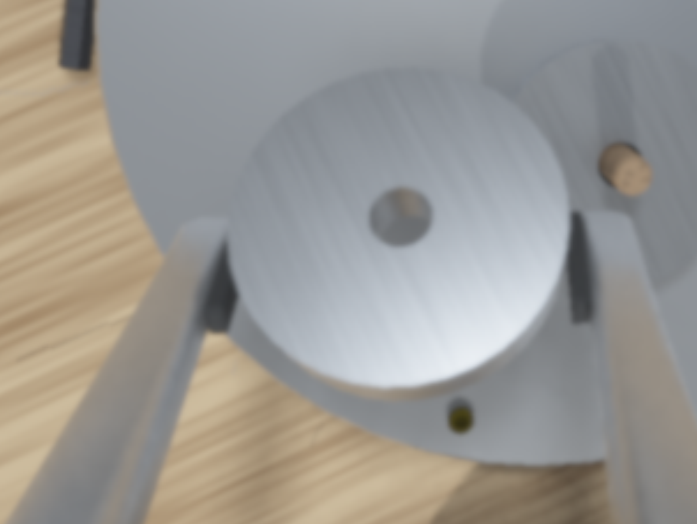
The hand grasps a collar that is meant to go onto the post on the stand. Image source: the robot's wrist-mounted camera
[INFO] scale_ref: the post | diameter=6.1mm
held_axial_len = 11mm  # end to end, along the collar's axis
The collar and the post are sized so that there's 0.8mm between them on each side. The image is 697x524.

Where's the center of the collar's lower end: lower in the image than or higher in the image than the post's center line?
lower
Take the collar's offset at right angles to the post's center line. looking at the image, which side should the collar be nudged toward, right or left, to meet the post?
right
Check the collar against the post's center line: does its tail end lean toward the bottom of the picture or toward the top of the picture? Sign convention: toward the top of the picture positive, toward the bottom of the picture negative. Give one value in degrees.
30
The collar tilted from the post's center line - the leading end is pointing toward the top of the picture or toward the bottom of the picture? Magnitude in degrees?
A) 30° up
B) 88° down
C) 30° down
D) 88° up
C
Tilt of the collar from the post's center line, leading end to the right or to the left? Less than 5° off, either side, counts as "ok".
ok
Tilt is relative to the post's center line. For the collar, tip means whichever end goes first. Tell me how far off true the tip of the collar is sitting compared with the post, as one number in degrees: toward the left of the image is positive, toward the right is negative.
-3°
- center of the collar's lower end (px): (410, 243)
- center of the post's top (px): (633, 176)
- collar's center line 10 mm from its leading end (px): (401, 218)
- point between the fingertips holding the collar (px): (411, 224)
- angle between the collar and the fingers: 57°
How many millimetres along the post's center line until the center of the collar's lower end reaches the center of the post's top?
Hard to tell from nearly end-on: probably 13 to 29 mm. A side view would help.
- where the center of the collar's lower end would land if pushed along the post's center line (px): (414, 217)
